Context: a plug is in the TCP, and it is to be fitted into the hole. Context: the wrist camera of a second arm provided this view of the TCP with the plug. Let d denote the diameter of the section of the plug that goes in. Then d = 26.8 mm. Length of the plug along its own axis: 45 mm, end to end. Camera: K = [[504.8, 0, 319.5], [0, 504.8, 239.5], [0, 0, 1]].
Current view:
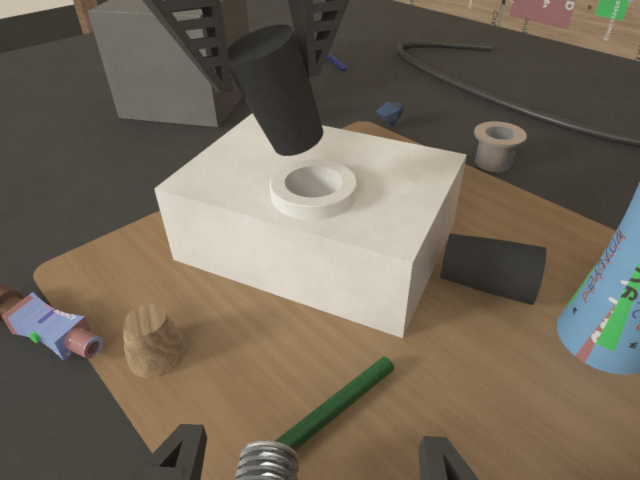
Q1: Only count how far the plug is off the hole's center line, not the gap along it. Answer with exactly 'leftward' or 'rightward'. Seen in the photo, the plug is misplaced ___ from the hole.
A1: leftward
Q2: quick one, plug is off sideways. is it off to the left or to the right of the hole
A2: to the left
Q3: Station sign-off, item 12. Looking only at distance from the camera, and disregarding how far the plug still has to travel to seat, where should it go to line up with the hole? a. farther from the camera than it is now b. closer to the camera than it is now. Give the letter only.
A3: a
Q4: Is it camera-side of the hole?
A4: Yes.
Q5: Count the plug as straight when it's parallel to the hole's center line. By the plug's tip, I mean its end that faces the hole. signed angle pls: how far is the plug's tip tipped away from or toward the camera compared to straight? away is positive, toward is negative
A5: +4°
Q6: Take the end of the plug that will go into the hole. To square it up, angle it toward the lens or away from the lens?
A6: Toward the lens
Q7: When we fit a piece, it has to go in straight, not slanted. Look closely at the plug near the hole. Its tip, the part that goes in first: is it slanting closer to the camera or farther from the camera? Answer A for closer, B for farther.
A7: B
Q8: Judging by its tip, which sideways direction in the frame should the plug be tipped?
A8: Left
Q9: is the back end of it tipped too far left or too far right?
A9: left
